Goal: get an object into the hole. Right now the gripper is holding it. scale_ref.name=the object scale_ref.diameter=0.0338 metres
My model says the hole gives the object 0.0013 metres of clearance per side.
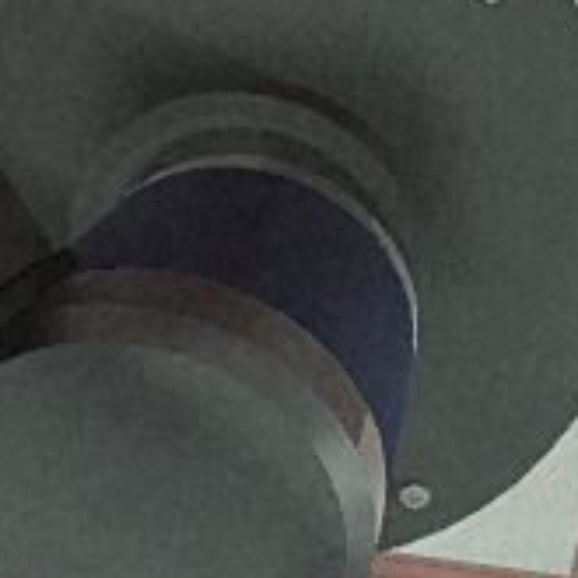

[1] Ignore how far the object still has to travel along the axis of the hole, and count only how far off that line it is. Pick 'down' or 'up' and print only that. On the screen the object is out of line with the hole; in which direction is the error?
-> up
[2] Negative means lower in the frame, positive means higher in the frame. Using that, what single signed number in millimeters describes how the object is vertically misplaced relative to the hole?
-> +3 mm
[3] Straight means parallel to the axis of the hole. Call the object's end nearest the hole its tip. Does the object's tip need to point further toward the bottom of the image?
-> Yes
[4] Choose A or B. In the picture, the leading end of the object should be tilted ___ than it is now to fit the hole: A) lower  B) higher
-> A
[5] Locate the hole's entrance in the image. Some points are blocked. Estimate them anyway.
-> (253, 275)
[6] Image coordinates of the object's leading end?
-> (261, 308)
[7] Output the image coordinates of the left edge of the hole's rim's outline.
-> (106, 279)
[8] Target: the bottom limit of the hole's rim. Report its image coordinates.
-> (273, 408)
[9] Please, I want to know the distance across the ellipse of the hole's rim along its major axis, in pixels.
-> 304 px
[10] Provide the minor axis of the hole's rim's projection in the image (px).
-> 266 px
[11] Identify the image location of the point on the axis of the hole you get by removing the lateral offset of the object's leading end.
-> (207, 335)
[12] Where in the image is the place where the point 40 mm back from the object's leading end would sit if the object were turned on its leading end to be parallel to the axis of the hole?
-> (159, 455)
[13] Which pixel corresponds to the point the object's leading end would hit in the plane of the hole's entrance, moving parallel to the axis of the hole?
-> (299, 252)
